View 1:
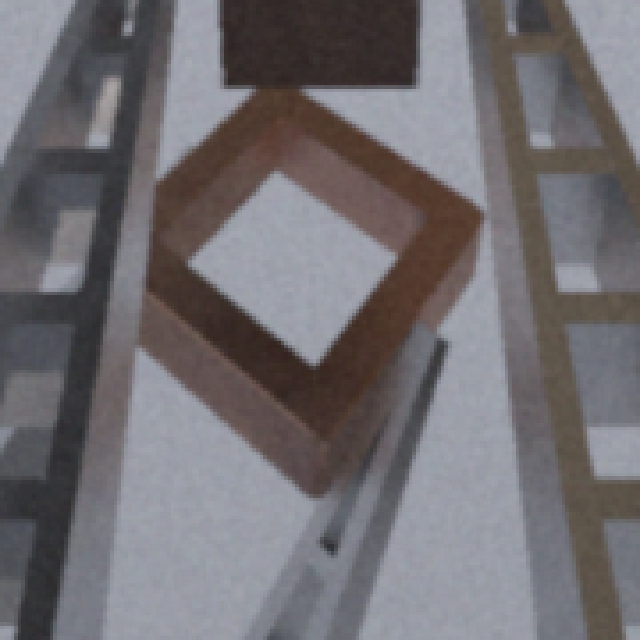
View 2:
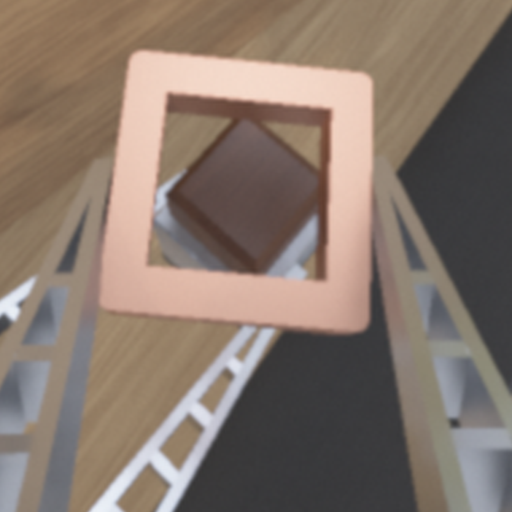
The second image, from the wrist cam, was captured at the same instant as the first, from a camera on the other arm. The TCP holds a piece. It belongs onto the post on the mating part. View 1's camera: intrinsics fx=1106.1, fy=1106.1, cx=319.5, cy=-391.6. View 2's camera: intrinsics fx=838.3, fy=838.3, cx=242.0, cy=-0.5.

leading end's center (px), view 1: (295, 227)
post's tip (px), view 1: (320, 30)
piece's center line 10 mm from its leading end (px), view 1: (291, 279)
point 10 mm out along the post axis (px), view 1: (320, 88)
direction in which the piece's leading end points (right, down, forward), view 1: [0.07, -0.92, -0.39]
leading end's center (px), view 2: (237, 197)
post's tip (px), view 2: (250, 185)
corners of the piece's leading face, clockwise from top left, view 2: (134, 73), (357, 95), (352, 335), (101, 314)
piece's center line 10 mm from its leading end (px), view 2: (243, 184)
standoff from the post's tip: 26 mm
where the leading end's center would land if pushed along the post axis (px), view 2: (235, 229)
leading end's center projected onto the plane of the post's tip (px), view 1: (293, 78)
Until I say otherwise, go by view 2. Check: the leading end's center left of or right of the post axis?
left
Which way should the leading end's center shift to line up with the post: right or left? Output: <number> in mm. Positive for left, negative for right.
-3
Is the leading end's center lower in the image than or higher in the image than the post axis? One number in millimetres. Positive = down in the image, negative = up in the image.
8
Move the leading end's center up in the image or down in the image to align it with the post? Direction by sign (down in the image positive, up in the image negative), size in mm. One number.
-8
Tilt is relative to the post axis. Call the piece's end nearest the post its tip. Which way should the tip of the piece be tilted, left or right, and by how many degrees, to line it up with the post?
Right, 3 degrees
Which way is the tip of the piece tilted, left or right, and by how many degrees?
Left, 3 degrees
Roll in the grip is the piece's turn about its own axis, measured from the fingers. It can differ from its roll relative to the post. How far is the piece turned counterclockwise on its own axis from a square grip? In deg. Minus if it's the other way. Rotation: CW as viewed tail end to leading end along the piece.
-5
